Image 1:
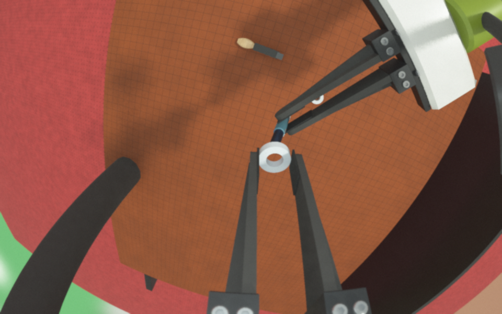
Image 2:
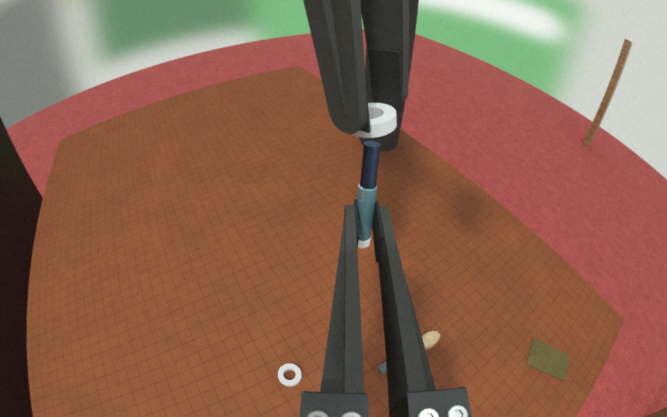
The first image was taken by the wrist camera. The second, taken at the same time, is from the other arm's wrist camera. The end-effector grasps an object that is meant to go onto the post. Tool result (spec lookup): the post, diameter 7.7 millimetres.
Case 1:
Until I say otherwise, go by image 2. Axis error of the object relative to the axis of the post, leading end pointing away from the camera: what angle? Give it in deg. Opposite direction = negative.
12
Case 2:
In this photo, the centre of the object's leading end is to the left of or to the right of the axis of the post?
left
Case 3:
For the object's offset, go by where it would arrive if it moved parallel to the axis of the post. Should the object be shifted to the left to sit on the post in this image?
No
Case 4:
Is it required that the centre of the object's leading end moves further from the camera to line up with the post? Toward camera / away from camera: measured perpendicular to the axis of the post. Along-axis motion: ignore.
yes
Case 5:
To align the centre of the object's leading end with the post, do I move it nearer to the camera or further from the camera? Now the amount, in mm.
1.9 mm further
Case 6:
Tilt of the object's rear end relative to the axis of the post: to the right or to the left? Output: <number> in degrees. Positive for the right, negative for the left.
-9
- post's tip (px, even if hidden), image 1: (273, 147)
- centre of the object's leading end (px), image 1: (274, 154)
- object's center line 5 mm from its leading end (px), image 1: (274, 159)
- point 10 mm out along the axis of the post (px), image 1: (270, 155)
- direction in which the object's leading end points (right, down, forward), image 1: [0.02, -0.60, 0.80]
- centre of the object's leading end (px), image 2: (371, 125)
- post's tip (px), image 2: (372, 143)
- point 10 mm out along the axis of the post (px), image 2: (374, 122)
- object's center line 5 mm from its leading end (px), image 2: (370, 115)
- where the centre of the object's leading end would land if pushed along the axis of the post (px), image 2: (369, 145)
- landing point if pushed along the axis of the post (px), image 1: (276, 147)
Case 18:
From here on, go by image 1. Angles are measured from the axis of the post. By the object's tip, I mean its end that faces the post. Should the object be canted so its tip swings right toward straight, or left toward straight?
Right
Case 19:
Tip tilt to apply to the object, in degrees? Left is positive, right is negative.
-15°
